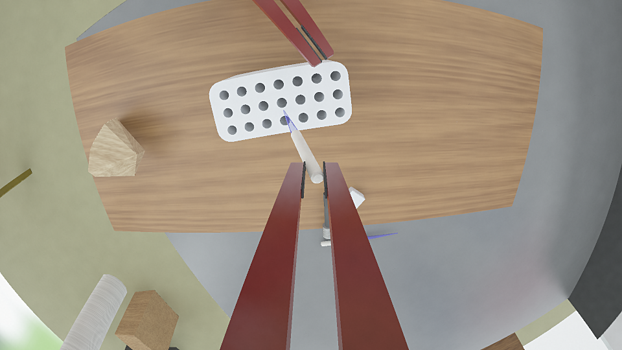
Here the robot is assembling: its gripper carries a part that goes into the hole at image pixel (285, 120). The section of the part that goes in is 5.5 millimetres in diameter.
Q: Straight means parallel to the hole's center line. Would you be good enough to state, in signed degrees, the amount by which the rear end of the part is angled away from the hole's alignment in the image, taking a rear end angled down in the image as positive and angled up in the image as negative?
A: +5°

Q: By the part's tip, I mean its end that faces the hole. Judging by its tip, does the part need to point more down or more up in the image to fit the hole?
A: down

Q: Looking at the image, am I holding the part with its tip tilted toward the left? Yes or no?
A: Yes

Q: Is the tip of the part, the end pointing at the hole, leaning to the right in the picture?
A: No

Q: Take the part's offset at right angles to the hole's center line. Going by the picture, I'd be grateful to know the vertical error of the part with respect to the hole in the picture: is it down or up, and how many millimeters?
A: Up, 9.1 mm

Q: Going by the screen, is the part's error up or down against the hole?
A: The error is up on the screen.
